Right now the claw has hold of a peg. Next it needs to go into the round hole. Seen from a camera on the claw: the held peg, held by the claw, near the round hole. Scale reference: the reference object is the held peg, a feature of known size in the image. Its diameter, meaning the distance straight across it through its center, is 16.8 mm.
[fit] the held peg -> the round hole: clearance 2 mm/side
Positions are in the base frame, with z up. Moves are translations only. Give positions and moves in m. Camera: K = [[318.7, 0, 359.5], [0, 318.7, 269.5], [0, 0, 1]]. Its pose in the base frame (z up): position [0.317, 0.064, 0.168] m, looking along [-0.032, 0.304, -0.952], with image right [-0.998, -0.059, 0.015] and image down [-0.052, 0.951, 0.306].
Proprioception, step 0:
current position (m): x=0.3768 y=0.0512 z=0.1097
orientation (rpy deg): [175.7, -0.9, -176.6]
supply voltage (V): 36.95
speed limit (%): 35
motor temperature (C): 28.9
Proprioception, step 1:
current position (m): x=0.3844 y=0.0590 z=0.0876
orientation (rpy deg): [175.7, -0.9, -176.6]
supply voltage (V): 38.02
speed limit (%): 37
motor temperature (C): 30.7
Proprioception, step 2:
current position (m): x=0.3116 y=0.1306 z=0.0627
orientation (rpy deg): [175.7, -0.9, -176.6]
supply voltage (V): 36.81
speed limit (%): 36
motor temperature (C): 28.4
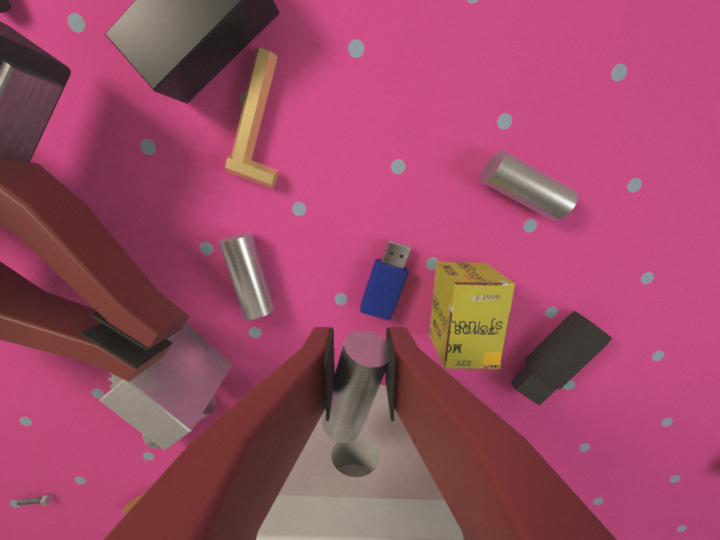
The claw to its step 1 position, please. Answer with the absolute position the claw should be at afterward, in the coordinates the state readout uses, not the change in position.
x=0.3844 y=0.0590 z=0.0876
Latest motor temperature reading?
28.4 C
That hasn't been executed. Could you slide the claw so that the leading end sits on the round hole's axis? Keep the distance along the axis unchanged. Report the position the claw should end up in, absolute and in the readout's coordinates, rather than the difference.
x=0.3052 y=0.1306 z=0.0600
